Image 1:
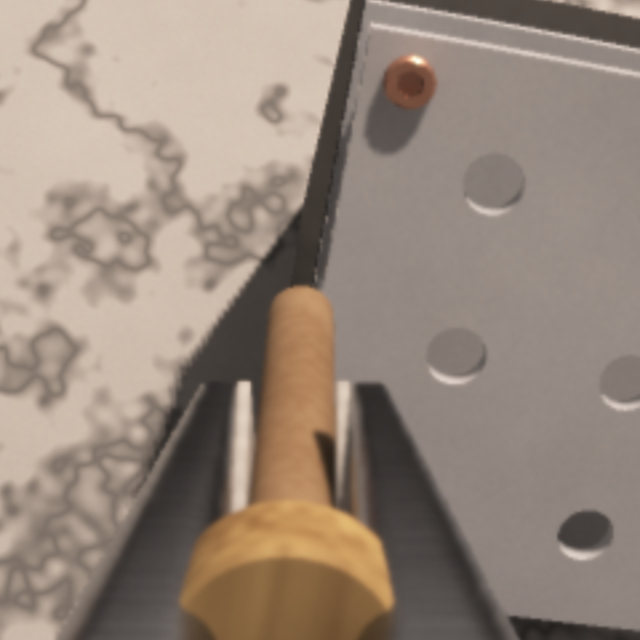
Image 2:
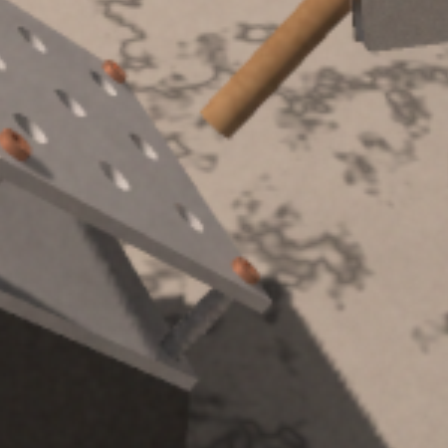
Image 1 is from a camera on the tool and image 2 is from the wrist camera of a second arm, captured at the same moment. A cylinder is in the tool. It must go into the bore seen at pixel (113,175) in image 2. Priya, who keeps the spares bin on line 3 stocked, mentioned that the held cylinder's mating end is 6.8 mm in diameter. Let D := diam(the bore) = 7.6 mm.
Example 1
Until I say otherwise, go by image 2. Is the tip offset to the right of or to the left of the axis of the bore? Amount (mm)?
right, 7 mm

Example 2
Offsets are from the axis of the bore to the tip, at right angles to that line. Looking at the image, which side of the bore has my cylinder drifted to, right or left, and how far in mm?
Right, 7 mm

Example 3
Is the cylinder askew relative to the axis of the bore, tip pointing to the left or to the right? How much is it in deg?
0°

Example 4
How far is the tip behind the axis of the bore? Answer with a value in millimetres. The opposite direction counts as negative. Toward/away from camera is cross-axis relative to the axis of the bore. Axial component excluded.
-23

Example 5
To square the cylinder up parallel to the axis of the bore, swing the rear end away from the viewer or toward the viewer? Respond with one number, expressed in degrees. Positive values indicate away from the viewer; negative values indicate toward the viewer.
0

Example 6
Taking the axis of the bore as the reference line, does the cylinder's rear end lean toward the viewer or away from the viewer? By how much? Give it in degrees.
0°

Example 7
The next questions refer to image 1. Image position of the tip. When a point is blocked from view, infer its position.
[301, 317]

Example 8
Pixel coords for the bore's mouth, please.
[456, 356]

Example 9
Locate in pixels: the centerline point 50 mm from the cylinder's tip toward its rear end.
[290, 569]

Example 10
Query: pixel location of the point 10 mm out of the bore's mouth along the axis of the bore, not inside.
[463, 388]

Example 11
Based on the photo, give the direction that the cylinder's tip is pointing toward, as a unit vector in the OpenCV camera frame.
[0.00, -0.32, 0.95]

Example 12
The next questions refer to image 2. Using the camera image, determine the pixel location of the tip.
[215, 124]

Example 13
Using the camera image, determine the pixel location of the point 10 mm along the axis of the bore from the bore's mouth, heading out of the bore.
[150, 135]

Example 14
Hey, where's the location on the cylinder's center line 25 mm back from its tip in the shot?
[317, 15]

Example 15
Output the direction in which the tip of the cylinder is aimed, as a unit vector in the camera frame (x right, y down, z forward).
[-0.68, 0.73, 0.07]

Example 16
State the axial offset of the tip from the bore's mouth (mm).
24 mm

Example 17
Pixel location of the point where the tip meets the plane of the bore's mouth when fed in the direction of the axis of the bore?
[117, 228]

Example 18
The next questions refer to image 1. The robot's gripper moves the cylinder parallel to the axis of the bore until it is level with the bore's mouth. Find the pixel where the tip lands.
[304, 244]

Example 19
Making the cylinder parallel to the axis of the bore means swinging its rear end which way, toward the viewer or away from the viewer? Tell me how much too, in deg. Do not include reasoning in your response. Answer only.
0°
